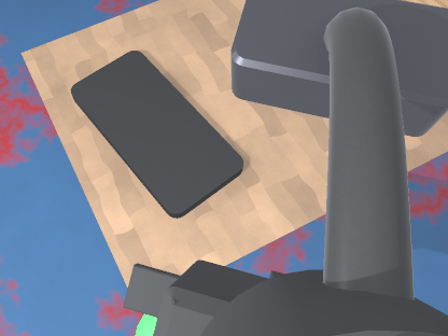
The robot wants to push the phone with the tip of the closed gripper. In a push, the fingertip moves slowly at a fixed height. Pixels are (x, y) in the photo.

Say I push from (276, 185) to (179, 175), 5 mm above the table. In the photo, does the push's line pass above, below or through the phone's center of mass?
Below it

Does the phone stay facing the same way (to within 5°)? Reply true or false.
false
